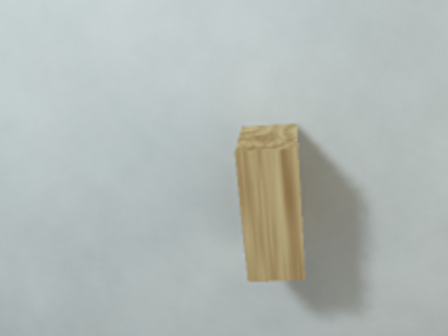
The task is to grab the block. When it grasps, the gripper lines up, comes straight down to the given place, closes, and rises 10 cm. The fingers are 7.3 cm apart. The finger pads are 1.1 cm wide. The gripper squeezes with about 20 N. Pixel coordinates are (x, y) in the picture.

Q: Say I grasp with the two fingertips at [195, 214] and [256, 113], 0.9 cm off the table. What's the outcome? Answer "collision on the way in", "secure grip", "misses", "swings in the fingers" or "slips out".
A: slips out
